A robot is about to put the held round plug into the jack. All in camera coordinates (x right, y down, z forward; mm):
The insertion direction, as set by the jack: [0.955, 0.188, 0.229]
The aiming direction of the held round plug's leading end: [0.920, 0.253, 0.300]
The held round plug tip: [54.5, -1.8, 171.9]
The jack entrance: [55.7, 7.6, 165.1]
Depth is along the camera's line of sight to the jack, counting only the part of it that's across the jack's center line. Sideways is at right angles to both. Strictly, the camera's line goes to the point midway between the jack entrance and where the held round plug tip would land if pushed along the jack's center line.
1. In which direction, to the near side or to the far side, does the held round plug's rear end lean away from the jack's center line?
Near side

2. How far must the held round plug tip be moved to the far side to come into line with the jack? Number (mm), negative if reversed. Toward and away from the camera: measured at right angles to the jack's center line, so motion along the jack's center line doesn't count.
-7.7

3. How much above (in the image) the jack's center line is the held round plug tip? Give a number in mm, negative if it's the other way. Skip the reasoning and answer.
8.6

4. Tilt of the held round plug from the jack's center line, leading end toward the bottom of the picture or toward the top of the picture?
Down
